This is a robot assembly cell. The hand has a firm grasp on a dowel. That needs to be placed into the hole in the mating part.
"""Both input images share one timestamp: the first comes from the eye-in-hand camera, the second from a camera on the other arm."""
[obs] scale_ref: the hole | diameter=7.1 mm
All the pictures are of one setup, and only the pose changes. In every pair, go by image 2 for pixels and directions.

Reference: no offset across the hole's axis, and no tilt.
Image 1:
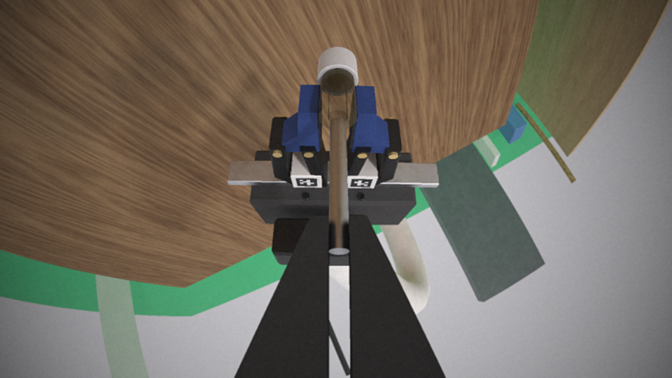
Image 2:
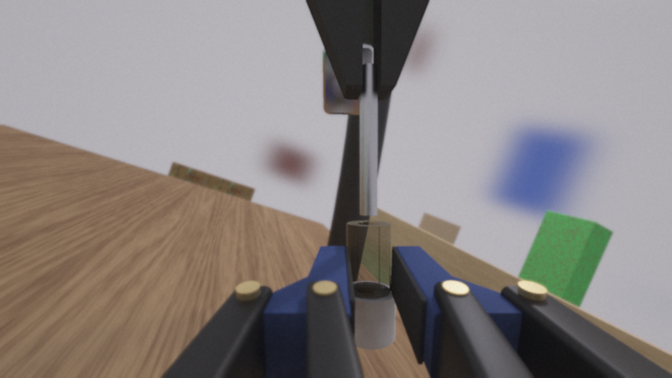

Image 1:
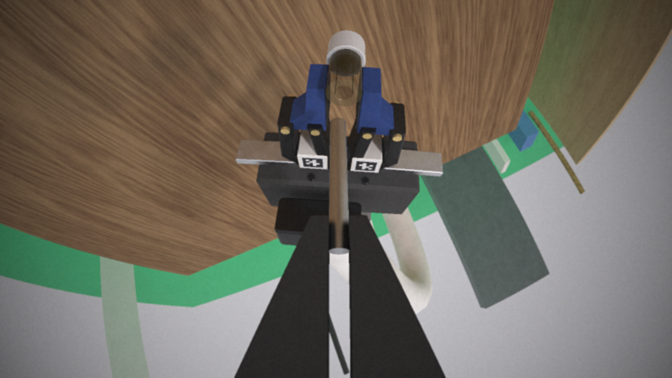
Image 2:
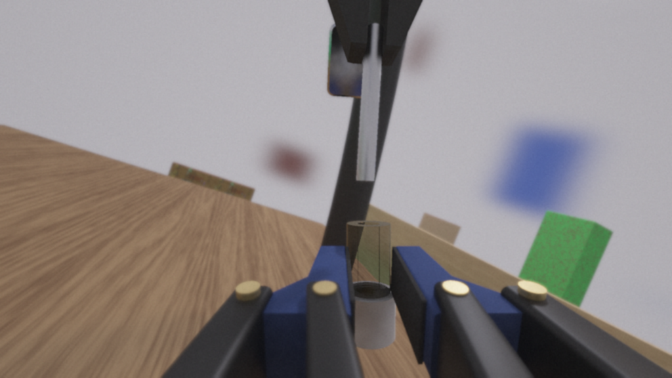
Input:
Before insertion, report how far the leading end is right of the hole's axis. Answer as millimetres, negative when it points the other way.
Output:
-1.1

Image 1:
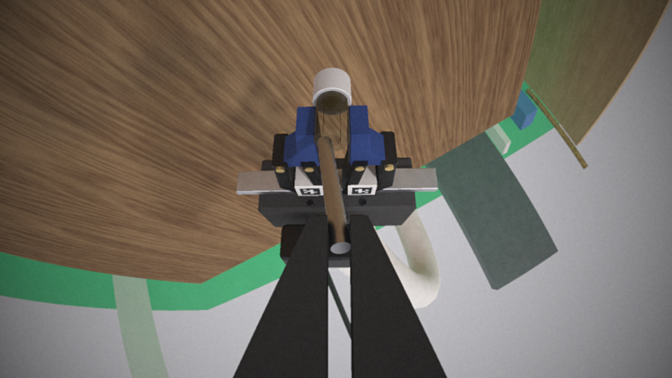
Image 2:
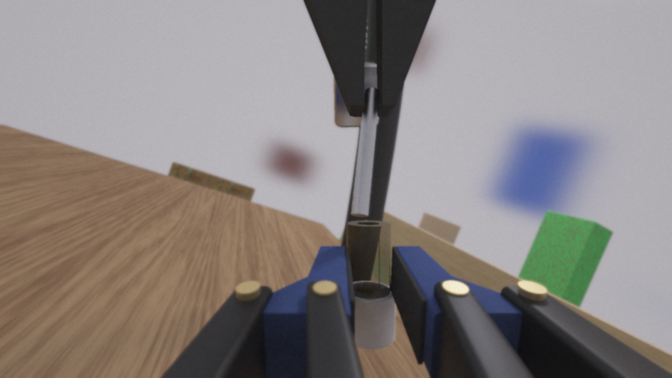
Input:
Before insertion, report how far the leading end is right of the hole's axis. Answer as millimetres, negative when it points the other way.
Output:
-3.0

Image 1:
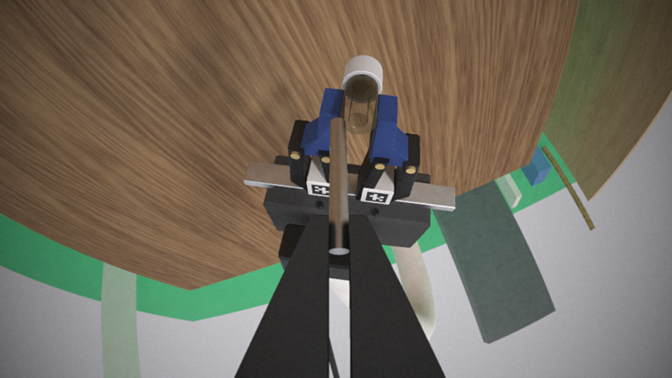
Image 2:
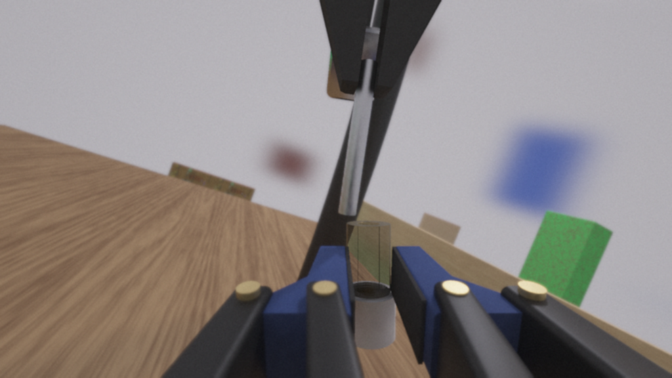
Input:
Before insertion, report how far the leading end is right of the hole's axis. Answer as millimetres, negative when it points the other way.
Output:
-7.0

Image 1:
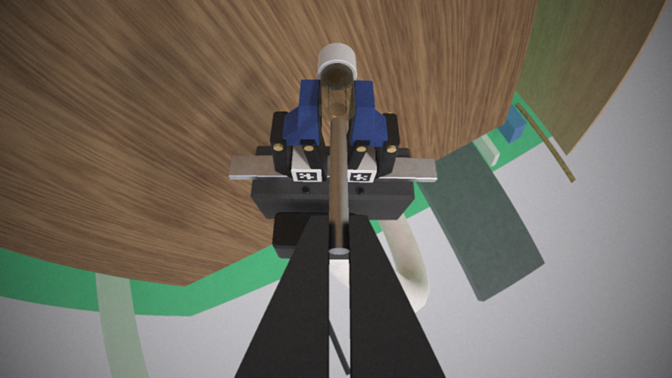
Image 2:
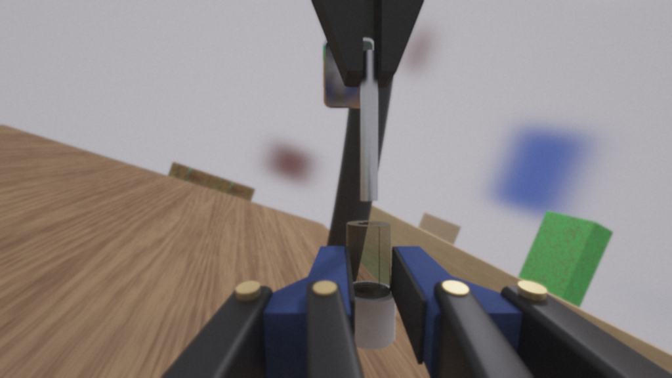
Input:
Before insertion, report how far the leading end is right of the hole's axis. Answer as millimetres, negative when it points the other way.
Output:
0.2
